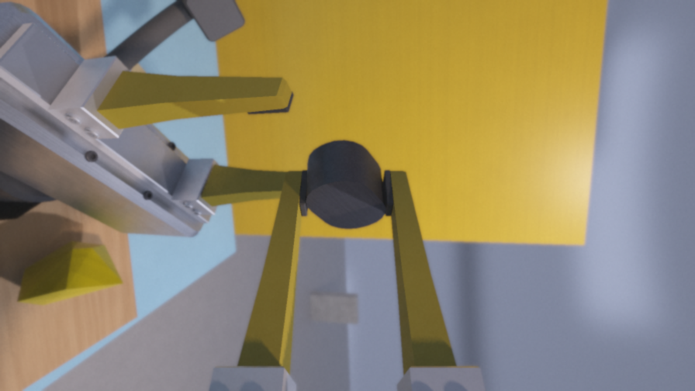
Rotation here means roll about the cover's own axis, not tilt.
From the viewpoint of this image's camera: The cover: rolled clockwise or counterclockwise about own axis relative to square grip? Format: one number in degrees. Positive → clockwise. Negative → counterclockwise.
-30
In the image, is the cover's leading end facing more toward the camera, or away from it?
away
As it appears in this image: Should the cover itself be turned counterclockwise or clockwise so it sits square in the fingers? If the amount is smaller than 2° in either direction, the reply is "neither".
clockwise
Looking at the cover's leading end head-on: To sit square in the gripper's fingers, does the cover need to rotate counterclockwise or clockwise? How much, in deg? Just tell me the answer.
30° counterclockwise
